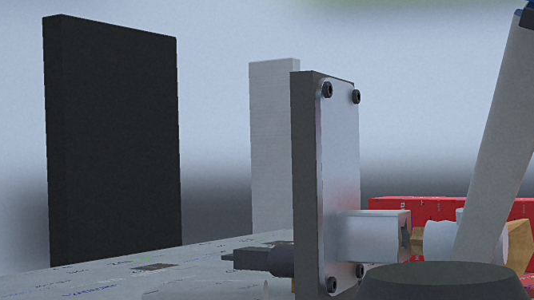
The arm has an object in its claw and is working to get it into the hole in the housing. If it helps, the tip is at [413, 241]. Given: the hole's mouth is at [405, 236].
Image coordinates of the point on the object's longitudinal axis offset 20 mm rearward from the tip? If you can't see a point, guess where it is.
[459, 242]

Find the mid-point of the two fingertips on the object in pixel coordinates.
[475, 246]

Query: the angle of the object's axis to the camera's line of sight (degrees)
76 degrees

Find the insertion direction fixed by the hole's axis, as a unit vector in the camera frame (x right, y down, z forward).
[-0.95, 0.01, 0.31]

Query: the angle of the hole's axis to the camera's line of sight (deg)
75 degrees

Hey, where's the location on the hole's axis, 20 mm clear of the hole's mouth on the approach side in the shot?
[453, 237]

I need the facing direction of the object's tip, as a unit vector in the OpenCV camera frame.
[-0.95, 0.01, 0.31]

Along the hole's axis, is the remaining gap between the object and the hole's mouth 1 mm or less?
Yes

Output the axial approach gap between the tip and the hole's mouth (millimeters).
0.2 mm

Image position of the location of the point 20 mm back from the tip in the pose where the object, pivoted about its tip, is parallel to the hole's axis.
[459, 242]

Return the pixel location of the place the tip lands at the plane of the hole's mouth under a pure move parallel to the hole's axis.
[412, 241]

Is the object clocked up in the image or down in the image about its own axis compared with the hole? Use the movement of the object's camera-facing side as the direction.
Down

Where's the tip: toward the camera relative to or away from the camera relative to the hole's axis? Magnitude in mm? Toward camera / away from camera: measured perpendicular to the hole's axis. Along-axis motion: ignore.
Away, 12.6 mm

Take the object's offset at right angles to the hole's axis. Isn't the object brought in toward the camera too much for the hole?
No

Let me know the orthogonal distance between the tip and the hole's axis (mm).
12.8 mm
